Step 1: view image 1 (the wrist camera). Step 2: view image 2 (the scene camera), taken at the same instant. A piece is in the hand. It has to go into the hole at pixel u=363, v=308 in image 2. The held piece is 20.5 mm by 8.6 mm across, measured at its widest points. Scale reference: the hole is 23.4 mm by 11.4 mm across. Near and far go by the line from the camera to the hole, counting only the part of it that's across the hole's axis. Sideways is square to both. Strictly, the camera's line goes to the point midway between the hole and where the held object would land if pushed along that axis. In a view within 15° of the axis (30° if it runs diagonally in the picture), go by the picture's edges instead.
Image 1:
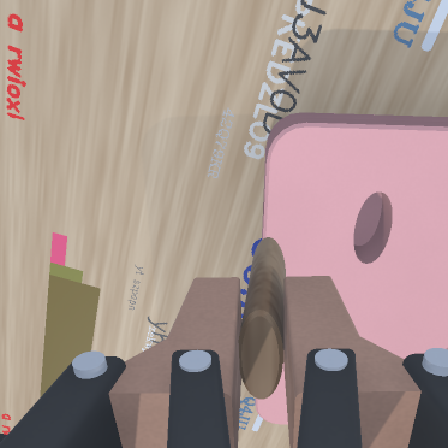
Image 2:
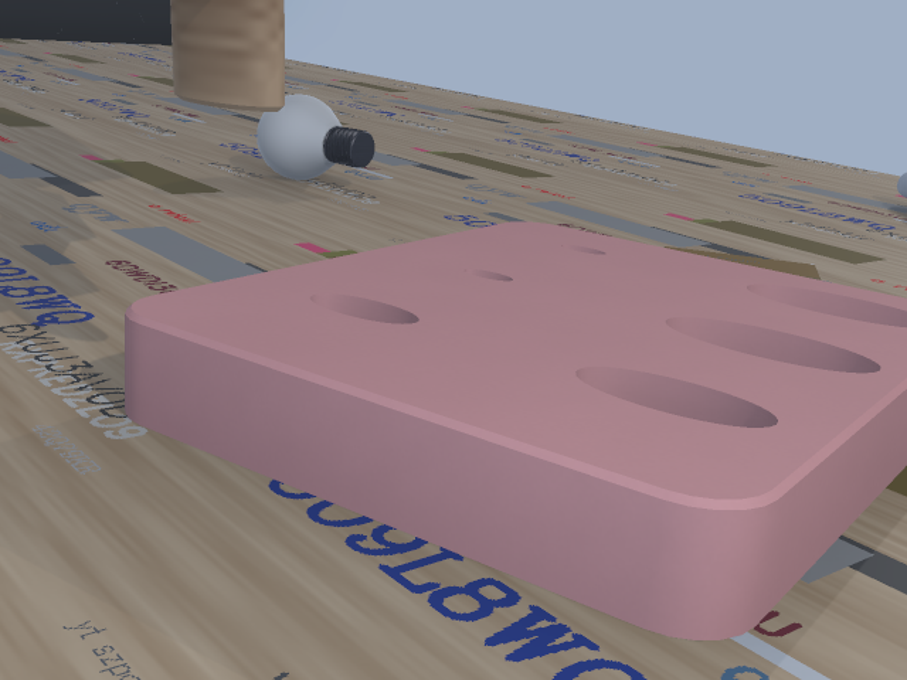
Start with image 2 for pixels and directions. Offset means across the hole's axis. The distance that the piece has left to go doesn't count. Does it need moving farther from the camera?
Yes.
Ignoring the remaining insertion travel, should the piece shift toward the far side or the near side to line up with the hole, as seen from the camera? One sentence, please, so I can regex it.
It should shift toward the far side.
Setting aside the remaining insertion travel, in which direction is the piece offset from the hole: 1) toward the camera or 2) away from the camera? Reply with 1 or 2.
1
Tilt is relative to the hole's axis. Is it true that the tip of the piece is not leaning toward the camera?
Yes
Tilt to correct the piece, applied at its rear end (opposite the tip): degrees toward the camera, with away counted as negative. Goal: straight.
-2°
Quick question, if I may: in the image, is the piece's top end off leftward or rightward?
It is off 3° leftward.
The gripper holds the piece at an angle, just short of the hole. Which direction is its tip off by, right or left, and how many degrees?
Right, 3 degrees
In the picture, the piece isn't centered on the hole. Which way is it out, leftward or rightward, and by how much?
Leftward, 23.1 mm
